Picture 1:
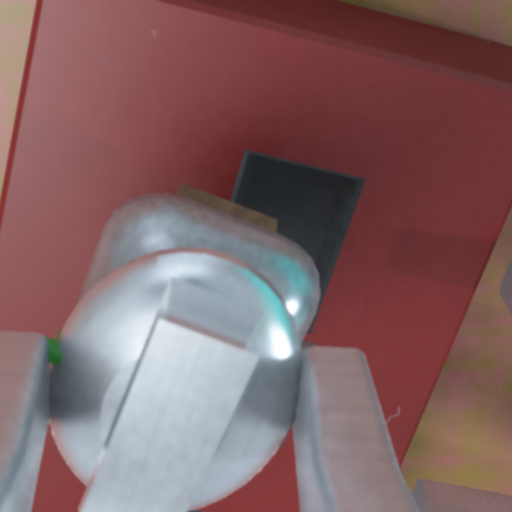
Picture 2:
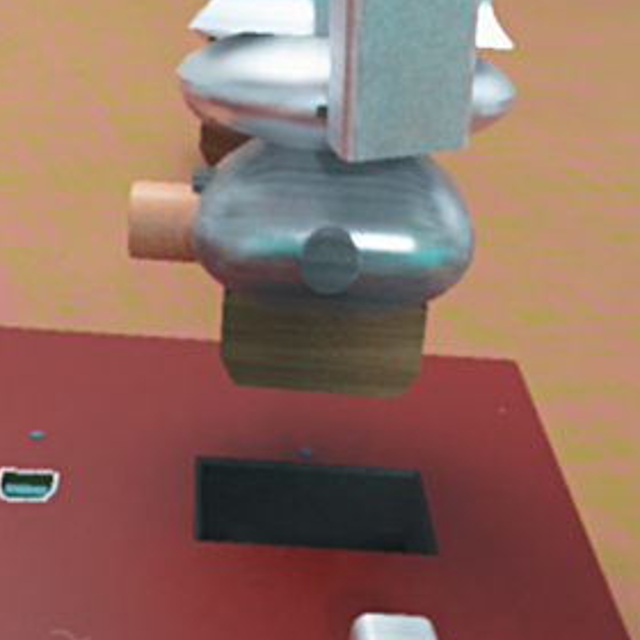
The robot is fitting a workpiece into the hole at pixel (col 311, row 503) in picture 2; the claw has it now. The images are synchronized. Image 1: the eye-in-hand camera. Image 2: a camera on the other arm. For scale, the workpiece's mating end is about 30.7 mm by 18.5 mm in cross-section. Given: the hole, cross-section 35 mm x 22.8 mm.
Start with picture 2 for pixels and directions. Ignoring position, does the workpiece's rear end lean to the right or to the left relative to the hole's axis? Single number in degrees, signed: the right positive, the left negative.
-2.1
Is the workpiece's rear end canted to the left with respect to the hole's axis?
Yes
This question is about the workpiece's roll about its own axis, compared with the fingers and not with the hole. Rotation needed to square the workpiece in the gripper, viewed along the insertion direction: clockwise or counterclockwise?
Counterclockwise
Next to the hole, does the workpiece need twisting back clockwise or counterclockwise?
counterclockwise
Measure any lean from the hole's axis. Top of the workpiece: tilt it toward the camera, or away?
Toward
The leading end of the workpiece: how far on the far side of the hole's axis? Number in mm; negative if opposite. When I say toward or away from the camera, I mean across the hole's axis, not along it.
16.2
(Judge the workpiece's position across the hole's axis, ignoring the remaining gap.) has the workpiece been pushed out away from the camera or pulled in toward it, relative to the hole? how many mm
pushed out away from the camera, 16.2 mm
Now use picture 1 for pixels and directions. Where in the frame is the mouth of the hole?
(279, 246)
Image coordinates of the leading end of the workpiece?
(203, 259)
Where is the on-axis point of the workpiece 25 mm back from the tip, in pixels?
(187, 324)
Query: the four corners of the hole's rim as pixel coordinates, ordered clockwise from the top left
(248, 155), (359, 181), (308, 329), (204, 306)
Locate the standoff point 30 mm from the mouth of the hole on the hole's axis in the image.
(291, 320)
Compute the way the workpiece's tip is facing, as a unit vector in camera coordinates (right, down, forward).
[0.09, -0.46, 0.88]
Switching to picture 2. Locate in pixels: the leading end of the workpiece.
(317, 374)
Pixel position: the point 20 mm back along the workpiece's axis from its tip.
(328, 252)
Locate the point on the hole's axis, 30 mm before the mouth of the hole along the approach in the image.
(335, 328)
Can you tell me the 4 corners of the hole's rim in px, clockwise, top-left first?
(201, 458), (413, 472), (432, 551), (199, 537)
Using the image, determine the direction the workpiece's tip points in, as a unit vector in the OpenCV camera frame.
[-0.05, 0.89, 0.46]
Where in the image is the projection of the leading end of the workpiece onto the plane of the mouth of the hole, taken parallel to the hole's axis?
(307, 450)
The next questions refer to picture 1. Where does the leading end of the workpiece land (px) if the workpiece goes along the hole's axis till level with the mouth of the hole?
(202, 227)
